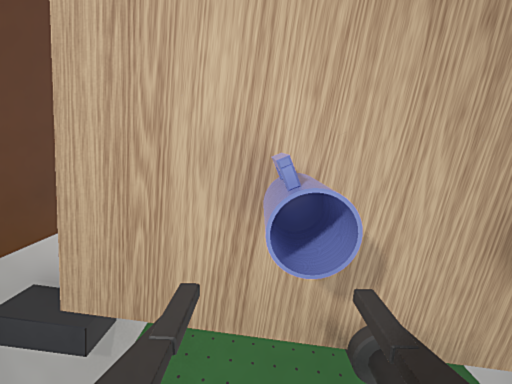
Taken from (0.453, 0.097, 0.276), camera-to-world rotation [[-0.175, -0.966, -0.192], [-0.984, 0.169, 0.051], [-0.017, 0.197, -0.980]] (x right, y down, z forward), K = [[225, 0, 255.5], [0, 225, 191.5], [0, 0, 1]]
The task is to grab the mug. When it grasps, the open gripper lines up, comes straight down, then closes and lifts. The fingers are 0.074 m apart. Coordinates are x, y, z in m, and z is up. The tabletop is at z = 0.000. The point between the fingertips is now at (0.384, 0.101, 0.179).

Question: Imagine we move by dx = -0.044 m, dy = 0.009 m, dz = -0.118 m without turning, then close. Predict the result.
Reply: The fingers miss it, and close on air.

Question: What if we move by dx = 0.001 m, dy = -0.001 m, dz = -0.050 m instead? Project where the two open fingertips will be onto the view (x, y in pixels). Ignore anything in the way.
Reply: (219, 243) and (324, 247)

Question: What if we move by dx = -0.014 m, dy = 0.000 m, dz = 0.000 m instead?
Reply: (206, 314) and (355, 319)
